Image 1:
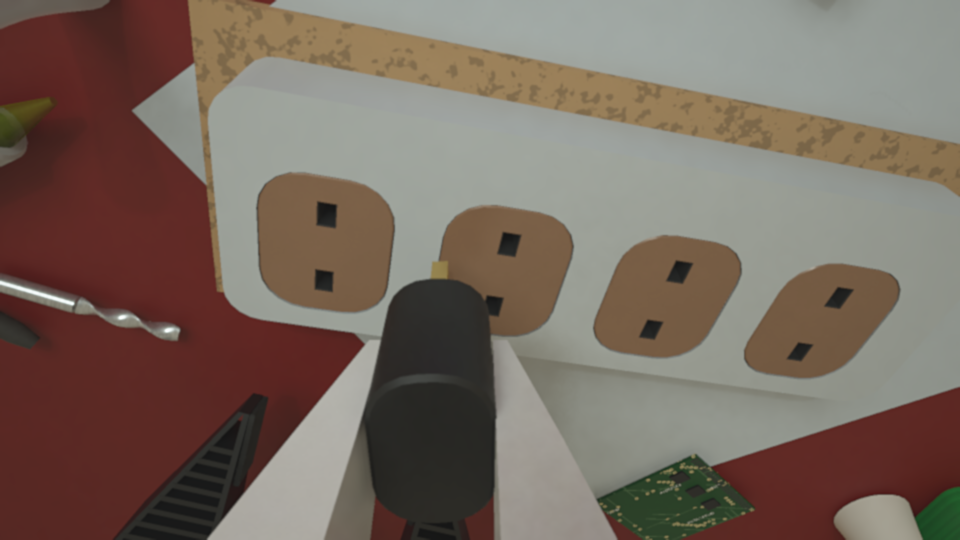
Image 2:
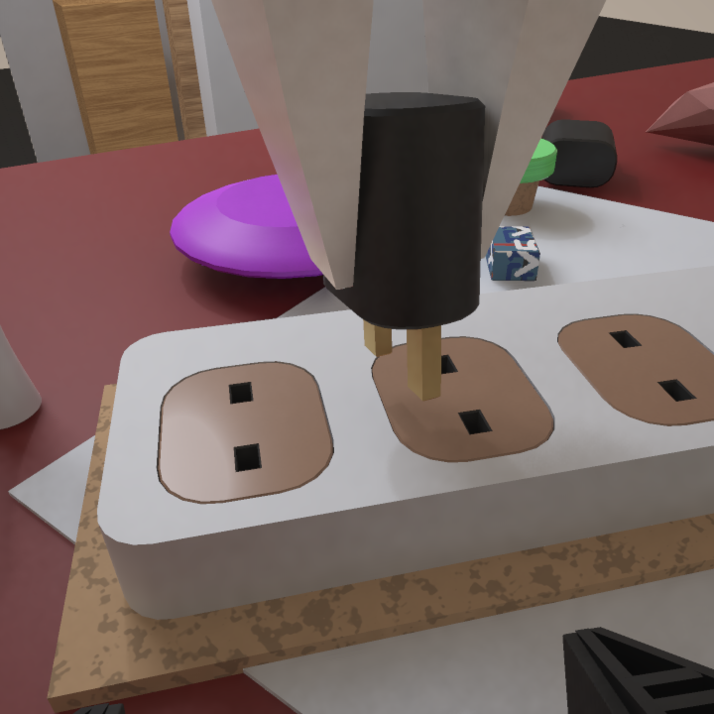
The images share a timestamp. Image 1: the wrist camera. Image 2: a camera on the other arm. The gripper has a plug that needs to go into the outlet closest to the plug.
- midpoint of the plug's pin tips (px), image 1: [441, 307]
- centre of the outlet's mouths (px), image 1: [500, 276]
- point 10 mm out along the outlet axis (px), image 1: [501, 299]
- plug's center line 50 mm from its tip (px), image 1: [433, 444]
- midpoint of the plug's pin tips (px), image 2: [399, 370]
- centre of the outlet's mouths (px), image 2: [458, 391]
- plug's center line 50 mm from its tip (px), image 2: [392, 119]
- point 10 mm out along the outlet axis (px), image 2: [461, 355]
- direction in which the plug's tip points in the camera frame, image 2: [0.05, 0.90, 0.43]
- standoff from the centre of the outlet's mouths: 11.6 mm
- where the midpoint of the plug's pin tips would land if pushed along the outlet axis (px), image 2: [398, 413]
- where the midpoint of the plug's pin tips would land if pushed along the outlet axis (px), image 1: [444, 281]
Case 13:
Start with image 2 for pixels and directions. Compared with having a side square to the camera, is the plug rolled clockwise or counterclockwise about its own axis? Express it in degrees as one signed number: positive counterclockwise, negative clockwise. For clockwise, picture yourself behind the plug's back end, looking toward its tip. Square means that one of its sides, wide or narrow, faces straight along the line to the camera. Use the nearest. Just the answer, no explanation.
+25.0
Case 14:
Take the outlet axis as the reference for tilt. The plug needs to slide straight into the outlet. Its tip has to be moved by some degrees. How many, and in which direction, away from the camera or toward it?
8.5 degrees, away from the camera.
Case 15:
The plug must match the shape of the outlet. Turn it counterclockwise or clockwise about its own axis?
clockwise
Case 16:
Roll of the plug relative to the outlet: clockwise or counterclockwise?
counterclockwise
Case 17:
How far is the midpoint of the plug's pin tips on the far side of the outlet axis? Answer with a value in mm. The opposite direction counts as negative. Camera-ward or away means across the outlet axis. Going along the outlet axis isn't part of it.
-9.4
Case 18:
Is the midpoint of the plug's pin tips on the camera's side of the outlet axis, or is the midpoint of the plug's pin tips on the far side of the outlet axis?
camera's side
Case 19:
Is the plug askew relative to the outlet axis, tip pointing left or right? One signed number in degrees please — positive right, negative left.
+3.0
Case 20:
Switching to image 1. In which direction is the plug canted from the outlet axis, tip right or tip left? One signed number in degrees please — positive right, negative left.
-1.4
